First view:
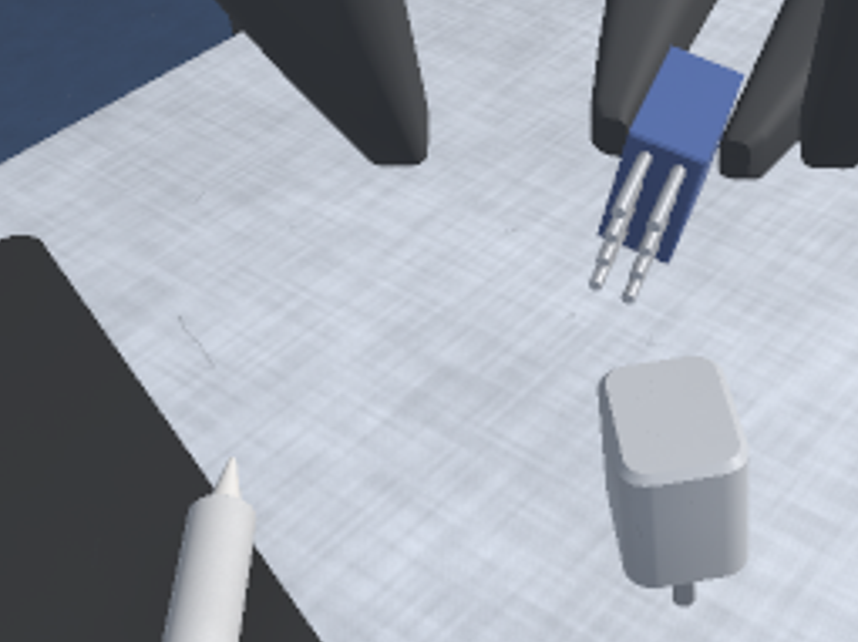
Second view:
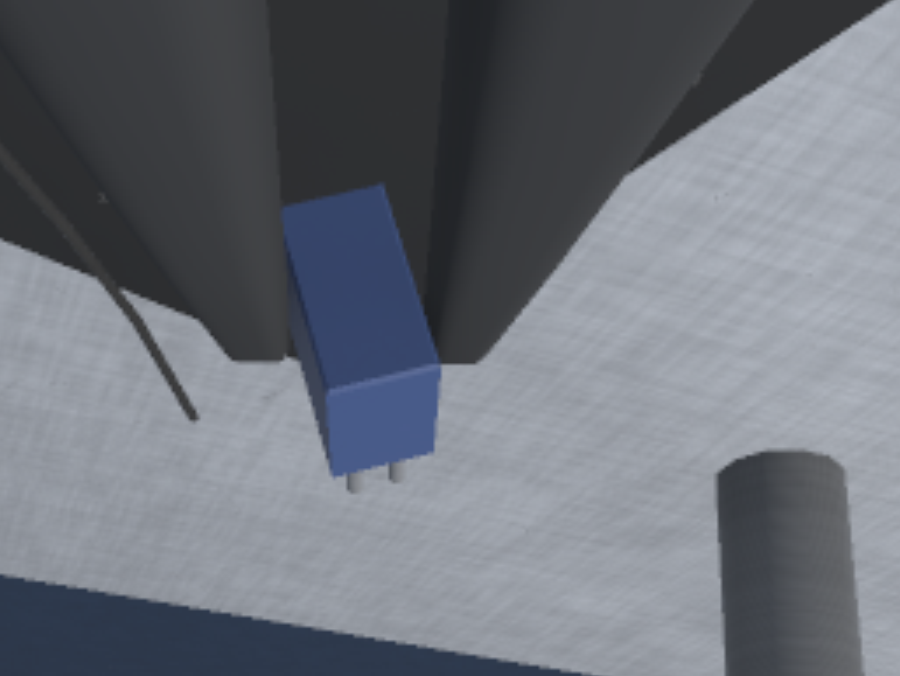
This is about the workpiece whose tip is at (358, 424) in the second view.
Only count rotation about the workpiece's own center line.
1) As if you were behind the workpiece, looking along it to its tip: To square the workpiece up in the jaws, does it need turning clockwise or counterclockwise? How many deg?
15° clockwise
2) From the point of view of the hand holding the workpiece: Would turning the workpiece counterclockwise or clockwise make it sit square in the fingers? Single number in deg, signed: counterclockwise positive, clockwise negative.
-15
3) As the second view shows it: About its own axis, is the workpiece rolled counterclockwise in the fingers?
Yes
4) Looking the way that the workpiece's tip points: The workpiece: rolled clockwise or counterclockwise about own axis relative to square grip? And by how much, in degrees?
15° counterclockwise
